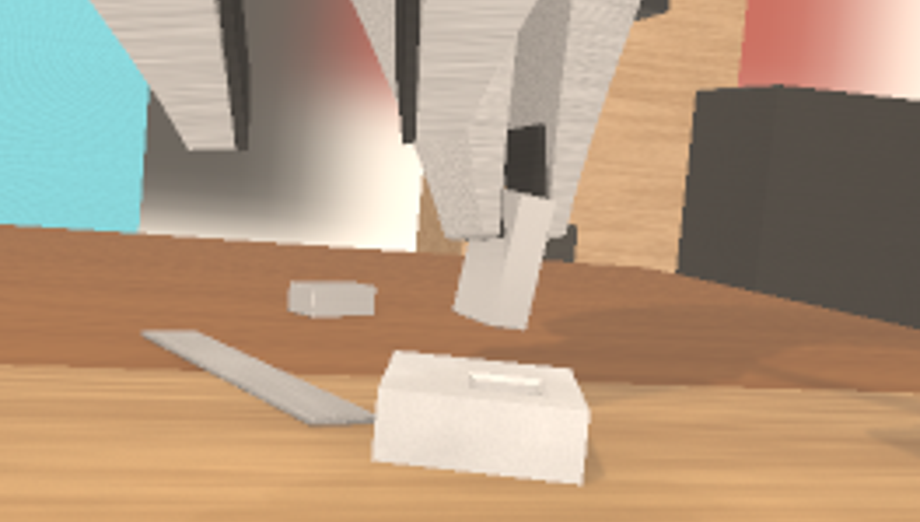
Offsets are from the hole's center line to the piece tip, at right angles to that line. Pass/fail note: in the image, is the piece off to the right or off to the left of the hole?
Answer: Off to the left
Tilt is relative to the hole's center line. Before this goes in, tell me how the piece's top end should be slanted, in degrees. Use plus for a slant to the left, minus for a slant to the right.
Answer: +7°
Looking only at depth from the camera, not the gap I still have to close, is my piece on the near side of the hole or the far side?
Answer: It's on the far side.
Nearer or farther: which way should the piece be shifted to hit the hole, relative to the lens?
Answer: Nearer
